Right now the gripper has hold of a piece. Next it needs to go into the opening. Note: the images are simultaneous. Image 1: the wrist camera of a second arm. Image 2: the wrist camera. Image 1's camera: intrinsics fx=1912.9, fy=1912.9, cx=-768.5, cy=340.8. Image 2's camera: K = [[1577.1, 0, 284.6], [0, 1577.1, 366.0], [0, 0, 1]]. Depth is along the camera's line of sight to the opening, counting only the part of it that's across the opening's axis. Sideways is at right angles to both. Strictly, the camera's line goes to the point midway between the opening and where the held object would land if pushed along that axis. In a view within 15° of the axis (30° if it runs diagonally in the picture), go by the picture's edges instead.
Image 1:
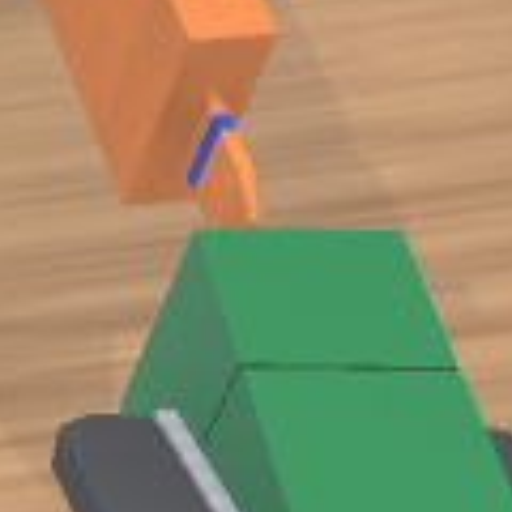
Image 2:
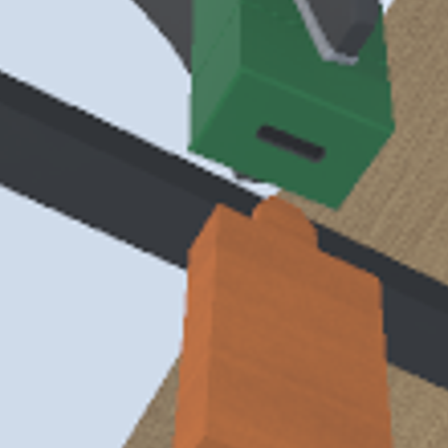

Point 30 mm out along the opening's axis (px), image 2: [297, 348]
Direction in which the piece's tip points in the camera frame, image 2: [0.00, -0.62, 0.78]
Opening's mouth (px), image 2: [291, 143]
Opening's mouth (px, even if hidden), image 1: [250, 318]

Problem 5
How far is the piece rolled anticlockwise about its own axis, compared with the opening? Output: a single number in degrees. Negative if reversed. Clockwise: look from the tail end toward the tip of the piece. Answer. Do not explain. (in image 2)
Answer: -1

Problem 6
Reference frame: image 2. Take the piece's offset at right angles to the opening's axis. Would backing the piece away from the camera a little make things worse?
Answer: Yes
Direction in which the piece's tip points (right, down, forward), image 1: [0.02, 0.80, -0.60]
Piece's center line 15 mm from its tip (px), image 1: [178, 82]
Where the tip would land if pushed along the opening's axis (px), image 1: [277, 319]
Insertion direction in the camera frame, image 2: [-0.02, -0.72, 0.69]
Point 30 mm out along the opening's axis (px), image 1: [151, 30]

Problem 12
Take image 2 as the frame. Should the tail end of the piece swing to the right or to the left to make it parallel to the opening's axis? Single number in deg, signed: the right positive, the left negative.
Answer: 1

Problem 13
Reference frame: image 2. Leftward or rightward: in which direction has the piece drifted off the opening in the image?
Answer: Leftward

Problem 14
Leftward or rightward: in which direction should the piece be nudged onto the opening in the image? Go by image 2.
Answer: Rightward
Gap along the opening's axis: 7.7 mm
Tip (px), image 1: [247, 237]

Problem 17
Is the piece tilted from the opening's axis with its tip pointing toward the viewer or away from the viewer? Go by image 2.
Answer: Away
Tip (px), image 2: [285, 203]
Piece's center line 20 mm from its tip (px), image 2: [285, 321]
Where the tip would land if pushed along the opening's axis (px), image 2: [283, 155]
